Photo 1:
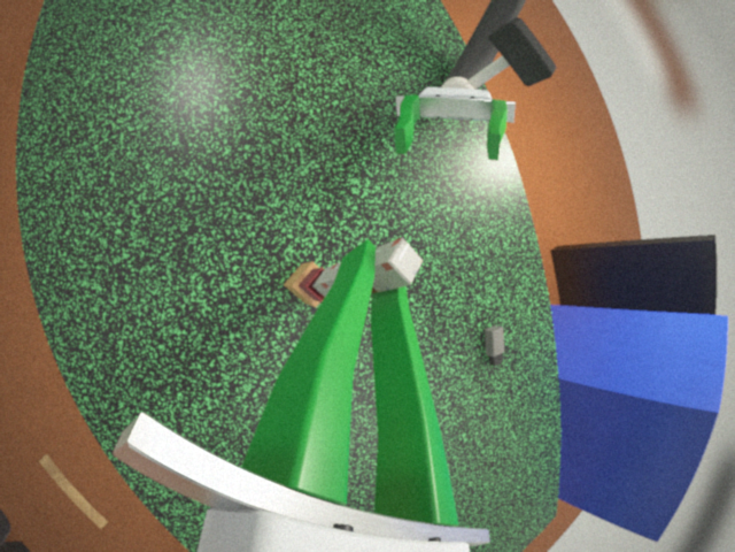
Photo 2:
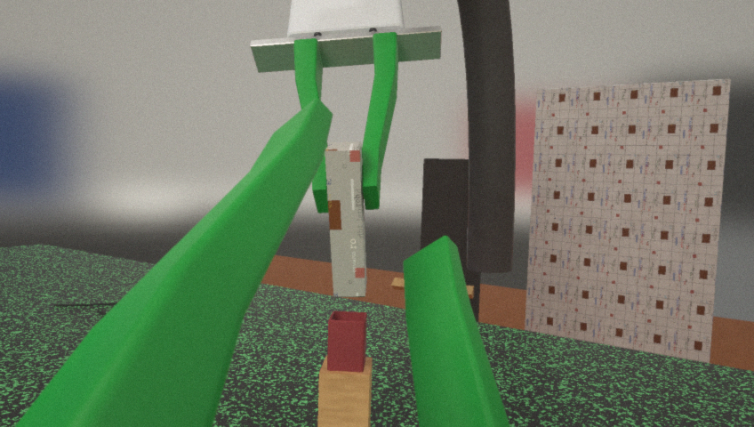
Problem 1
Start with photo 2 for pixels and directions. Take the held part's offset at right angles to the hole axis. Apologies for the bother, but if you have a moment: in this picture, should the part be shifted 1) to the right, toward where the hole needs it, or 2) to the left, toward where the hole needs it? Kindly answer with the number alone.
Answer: 2
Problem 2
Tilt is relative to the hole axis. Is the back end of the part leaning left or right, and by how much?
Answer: Left, 4°
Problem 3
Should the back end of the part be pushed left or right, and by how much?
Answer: Right, 4°
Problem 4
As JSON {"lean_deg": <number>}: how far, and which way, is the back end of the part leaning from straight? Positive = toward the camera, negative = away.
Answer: {"lean_deg": 15}
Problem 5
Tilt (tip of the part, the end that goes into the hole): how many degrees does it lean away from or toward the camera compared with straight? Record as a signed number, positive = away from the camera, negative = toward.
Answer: 15°
